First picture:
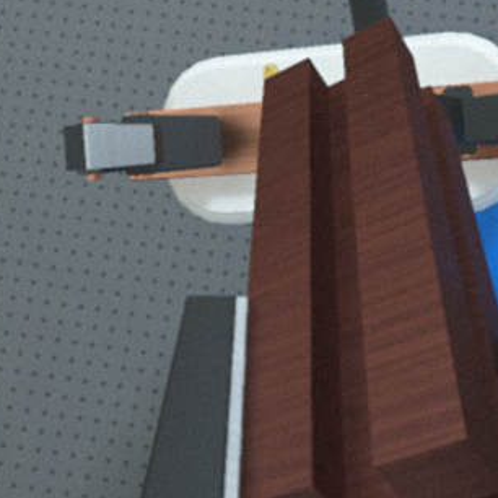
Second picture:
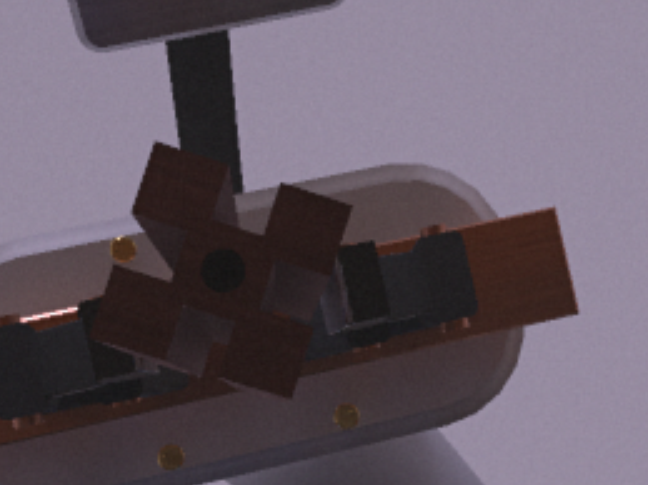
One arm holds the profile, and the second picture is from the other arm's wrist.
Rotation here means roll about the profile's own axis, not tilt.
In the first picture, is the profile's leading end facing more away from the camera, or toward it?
away
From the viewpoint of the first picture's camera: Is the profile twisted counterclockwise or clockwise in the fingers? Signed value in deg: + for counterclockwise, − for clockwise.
30
